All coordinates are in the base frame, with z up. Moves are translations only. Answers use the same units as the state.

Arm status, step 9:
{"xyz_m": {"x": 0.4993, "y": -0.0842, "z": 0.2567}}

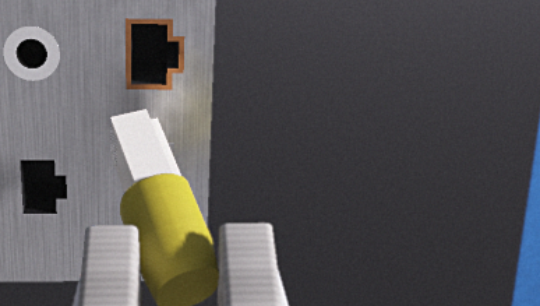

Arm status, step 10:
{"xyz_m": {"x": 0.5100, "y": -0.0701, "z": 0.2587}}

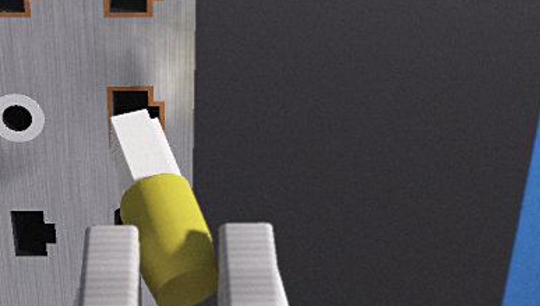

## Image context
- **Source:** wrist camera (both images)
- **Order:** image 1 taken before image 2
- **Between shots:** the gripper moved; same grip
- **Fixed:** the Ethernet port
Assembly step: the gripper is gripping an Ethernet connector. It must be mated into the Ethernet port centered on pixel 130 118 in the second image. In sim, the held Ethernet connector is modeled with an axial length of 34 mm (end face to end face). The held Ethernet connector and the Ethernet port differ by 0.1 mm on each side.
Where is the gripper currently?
{"x": 0.5100, "y": -0.0701, "z": 0.2587}

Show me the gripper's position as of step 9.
{"x": 0.4993, "y": -0.0842, "z": 0.2567}
